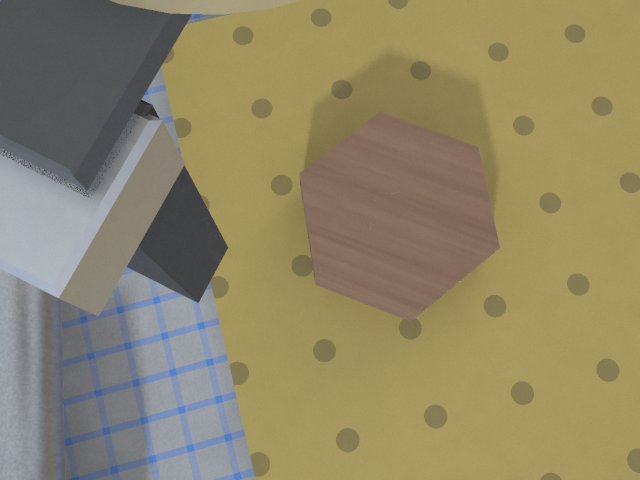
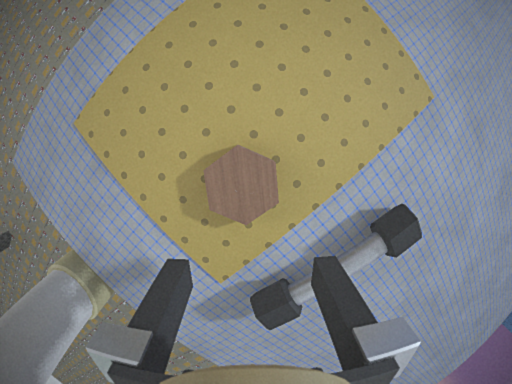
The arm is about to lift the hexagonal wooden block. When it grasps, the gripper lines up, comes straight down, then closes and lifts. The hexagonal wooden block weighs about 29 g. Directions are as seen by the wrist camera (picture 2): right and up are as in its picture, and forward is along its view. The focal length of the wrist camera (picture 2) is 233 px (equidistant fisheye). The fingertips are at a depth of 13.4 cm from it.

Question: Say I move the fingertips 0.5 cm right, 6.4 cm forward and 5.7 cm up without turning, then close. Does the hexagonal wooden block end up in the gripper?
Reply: No.

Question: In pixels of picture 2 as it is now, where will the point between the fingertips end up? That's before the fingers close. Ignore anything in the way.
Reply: (259, 182)

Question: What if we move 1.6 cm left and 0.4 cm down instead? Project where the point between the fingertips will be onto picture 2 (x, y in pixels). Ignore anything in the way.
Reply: (225, 279)

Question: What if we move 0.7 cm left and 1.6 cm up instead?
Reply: (239, 248)

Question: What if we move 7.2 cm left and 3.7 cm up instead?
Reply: (137, 211)

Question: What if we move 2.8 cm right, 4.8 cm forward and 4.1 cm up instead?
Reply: (288, 202)

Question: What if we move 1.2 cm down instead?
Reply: (251, 291)

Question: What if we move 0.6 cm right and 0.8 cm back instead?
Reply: (262, 278)

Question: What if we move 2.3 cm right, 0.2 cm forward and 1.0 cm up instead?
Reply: (289, 256)

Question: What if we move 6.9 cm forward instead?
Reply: (253, 247)
